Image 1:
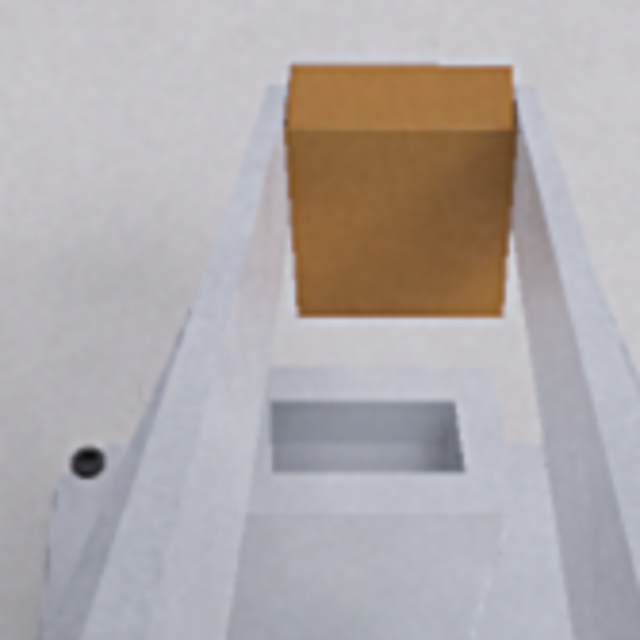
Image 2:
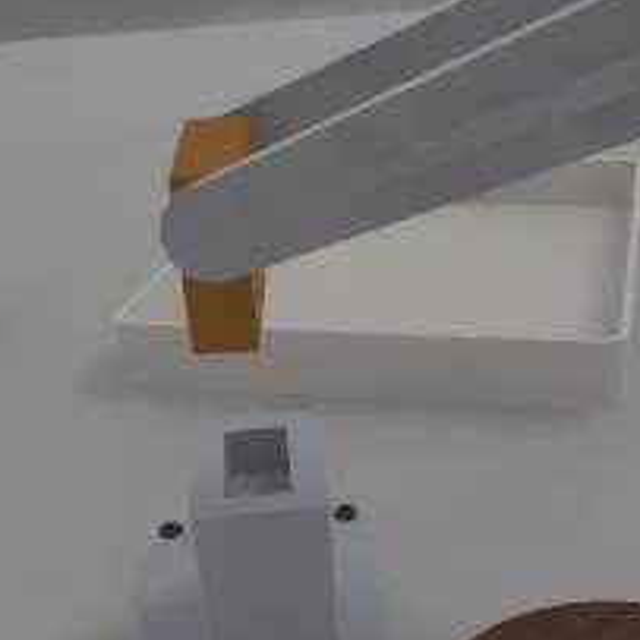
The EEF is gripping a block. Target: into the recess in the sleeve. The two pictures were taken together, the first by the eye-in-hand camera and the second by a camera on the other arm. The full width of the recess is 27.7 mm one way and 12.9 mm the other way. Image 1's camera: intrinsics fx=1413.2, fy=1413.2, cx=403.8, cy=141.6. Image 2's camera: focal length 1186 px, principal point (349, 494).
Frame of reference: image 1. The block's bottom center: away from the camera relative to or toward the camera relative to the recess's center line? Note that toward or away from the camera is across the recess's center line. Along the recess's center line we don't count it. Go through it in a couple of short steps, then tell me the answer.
Image 1: bottom at (400, 286), recess at (366, 436)
Image 2: bottom at (231, 317), recess at (256, 460)
Let g be the gap along the axis, d the offset away from image 1's camera, and s the offset to the right in image 1
s ≈ 0.8 mm
In image 1 it looks 19.8 mm out along the axis: 0.61 g + 0.8 d = 19.8
In image 2 it looks 27.0 mm out along the axis: 0.88 g + 0.12 d + 0.46 s = 27.0
Solving: g = 30.0 mm, d = 1.9 mm
Final answer: away

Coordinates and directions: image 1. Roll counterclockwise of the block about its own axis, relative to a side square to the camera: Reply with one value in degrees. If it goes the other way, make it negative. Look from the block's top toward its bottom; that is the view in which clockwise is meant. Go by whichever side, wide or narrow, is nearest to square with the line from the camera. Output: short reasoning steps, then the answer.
Across its bottom, its midline runs from (303, 286) to (497, 286)
Square to the camera, that would run from (303, 286) to (497, 286)
So it's rolled about 0°
Final answer: 0

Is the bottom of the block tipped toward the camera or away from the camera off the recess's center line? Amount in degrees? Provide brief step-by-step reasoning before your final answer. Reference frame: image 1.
If it were straight, the block would be seen about 43° from end-on
It's seen about 42° from end-on
Its top leans 43 - 42 = 1° toward the camera, so its bottom points away from the camera
Final answer: away, 1°

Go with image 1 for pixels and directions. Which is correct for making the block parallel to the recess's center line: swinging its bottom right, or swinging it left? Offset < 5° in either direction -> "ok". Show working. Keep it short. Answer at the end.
Bottom at (400, 286)
30 mm back along its center line: (401, 114)
If it were straight, that would be at (433, 113)
The difference has a component of 31.5 px left
At about 8.49 px/mm, that's 31.5 / 8.49 = 3.7 mm
Its top leans asin(3.7 / 30) = 7° that way, so its bottom points right
Final answer: left

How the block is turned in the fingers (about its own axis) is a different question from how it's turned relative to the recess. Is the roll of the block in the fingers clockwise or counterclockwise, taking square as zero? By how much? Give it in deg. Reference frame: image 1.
0°

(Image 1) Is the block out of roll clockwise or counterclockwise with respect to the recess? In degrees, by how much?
clockwise, 5°

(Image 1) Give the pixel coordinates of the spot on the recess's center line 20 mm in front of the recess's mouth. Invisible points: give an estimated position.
(383, 346)

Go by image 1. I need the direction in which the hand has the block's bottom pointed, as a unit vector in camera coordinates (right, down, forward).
[0.00, 0.74, 0.67]

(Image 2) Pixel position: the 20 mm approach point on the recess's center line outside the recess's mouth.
(246, 368)

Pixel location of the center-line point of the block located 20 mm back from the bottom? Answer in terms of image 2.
(219, 217)

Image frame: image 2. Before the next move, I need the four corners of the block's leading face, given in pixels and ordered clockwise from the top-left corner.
(207, 286), (263, 284), (256, 351), (195, 354)

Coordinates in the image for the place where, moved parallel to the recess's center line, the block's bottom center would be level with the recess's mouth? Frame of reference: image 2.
(247, 458)

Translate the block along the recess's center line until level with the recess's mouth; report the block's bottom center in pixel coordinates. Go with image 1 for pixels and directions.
(373, 426)
